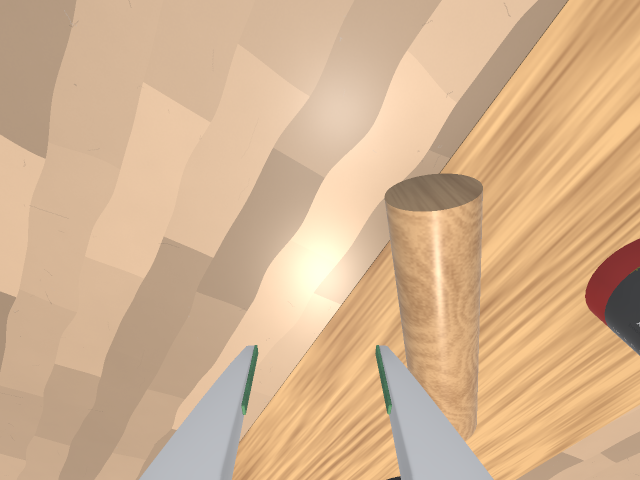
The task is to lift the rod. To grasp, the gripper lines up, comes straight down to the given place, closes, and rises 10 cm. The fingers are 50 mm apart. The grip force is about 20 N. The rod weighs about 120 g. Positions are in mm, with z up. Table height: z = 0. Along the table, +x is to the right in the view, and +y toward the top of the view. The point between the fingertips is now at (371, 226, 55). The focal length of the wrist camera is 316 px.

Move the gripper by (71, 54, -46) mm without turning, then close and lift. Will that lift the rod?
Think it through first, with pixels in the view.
Open fingertips: (414, 189) and (521, 190)
Their height above the table: 9 mm
Way in: a finger hits the rod at (436, 211).
Answer: No
